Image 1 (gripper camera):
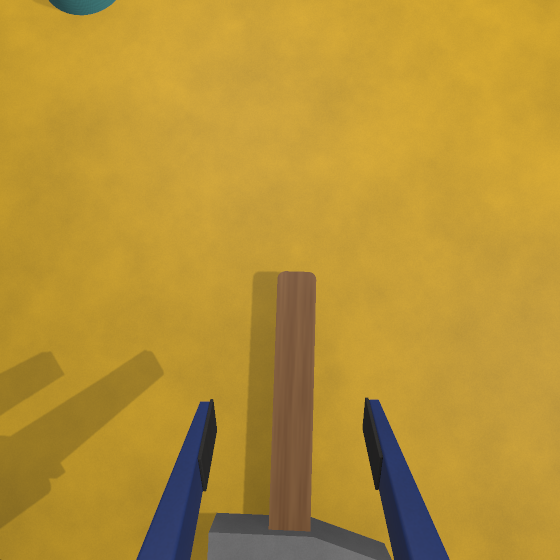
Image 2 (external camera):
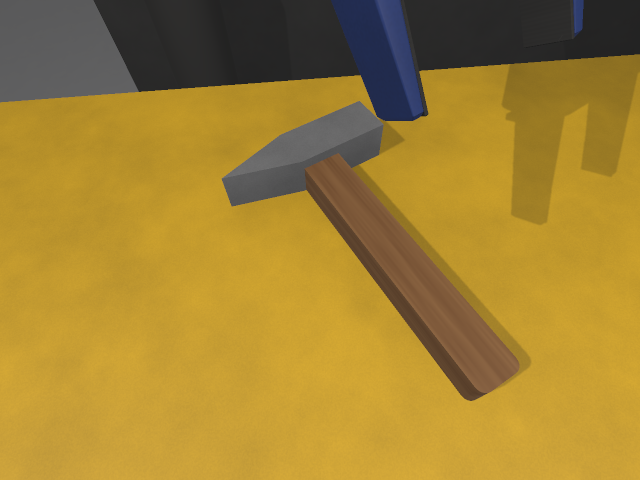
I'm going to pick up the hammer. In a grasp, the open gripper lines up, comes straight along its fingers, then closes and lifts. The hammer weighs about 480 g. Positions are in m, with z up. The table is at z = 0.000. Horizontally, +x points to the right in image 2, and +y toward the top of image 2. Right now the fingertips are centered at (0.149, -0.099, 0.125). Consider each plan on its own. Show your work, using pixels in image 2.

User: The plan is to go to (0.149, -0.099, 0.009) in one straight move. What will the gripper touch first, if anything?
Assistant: Path of the gripper's tip: (482, 77) to (408, 270)
Height above the table: 0.125 m to 0.009 m
Nothing is in the way.
Answer: Nothing

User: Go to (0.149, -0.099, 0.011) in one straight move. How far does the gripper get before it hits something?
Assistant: Path of the gripper's tip: (482, 77) to (408, 269)
Height above the table: 0.125 m to 0.011 m
Nothing is in the way.
Answer: All the way

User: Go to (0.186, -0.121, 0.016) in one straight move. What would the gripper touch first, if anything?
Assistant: Path of the gripper's tip: (482, 77) to (492, 306)
Height above the table: 0.125 m to 0.016 m
After 0.108 m, a finger hits the hammer at (438, 319).
Answer: The hammer
